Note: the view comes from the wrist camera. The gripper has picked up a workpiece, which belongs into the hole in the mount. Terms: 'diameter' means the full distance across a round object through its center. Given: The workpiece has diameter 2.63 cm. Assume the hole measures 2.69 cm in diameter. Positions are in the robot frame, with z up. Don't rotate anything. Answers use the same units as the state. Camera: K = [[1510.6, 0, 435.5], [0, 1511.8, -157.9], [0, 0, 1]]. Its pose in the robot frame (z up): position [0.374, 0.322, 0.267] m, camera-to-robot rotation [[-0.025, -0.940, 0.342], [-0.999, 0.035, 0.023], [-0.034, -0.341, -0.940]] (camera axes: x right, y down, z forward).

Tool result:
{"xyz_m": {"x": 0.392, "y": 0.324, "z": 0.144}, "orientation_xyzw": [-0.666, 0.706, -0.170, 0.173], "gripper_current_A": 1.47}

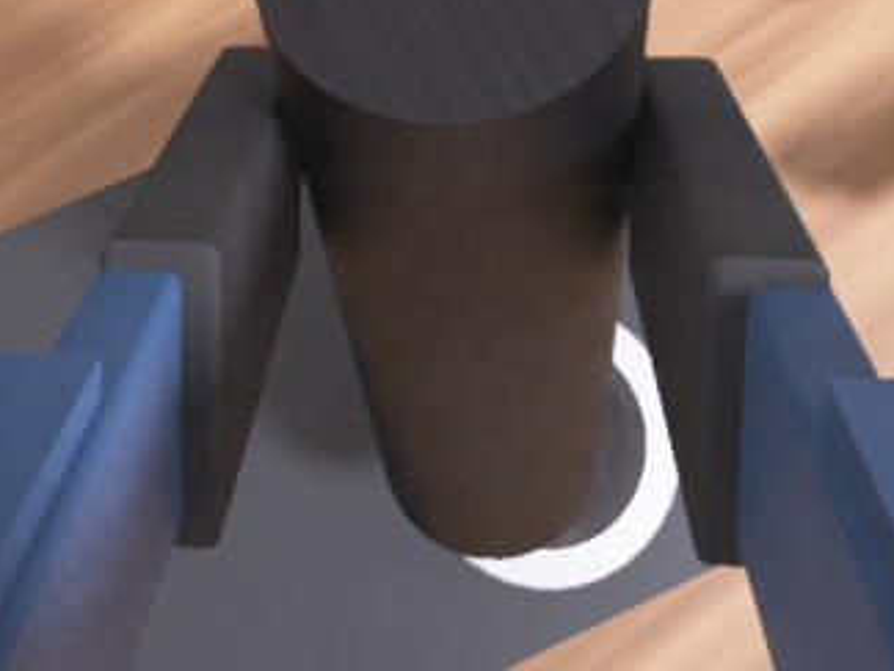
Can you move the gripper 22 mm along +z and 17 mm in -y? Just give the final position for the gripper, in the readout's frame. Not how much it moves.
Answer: {"x": 0.392, "y": 0.307, "z": 0.166}
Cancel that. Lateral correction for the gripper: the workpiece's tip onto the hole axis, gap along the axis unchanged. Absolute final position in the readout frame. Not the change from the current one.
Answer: {"x": 0.391, "y": 0.317, "z": 0.144}
